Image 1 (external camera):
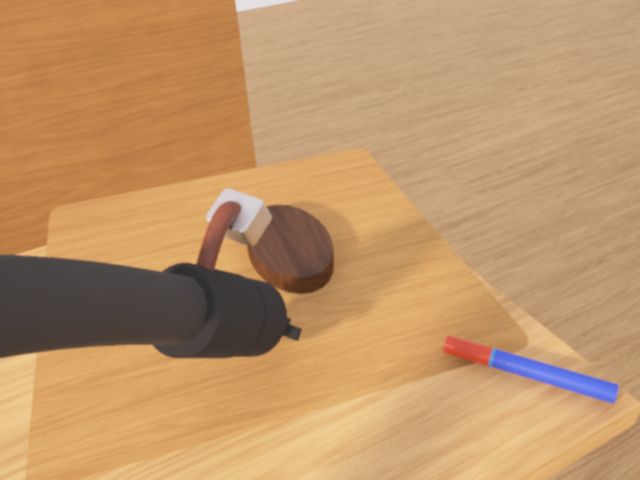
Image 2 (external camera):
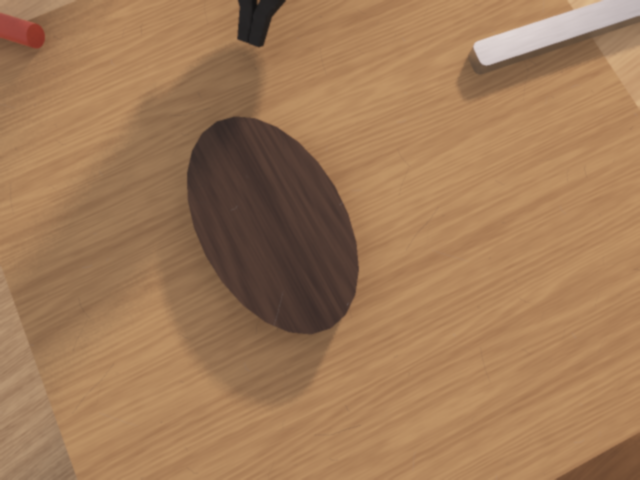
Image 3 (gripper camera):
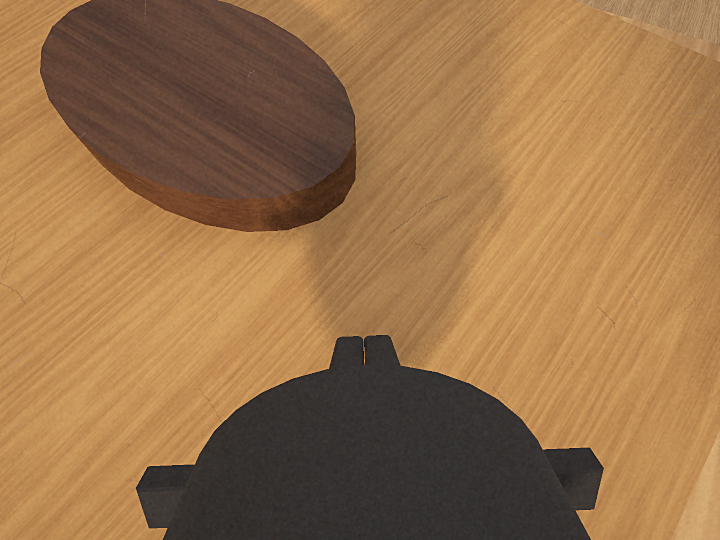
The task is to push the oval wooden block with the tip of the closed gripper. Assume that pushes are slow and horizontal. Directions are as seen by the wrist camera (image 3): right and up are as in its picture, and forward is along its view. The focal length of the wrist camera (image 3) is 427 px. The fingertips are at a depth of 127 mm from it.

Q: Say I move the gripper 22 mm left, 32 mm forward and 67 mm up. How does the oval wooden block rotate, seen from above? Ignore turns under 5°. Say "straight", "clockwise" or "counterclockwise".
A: counterclockwise

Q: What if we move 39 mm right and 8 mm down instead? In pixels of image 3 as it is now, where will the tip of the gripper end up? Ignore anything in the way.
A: (495, 376)
